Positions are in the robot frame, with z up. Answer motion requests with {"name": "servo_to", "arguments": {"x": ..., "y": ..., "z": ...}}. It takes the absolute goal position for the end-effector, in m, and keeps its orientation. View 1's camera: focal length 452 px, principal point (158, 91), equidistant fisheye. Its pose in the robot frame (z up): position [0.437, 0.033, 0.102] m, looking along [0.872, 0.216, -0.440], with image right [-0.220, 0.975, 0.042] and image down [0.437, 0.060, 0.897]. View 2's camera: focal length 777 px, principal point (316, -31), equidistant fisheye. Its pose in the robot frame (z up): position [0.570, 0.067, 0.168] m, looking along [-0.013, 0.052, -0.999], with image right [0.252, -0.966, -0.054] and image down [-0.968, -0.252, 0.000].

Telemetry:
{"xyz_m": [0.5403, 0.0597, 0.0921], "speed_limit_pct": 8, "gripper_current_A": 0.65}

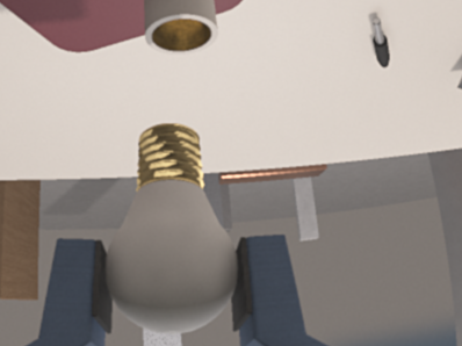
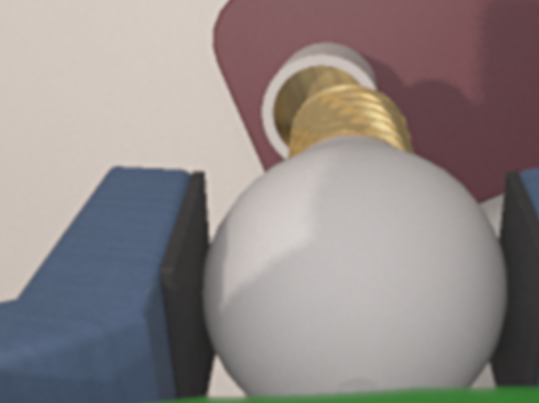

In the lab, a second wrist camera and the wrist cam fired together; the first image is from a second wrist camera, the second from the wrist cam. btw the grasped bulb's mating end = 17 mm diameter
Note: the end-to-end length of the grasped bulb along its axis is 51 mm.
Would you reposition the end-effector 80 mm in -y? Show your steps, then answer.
Now at [0.5403, 0.0597, 0.0921]
Move by [0.0000, -0.0800, 0.0000]
x: 0.5403 + 0.0000 = 0.5403
y: 0.0597 - 0.0800 = -0.0203
z: 0.0921 + 0.0000 = 0.0921
So: {"name": "servo_to", "arguments": {"x": 0.5403, "y": -0.0203, "z": 0.0921}}

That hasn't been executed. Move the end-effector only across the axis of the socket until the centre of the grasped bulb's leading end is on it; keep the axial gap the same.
{"name": "servo_to", "arguments": {"x": 0.5364, "y": 0.0642, "z": 0.0921}}
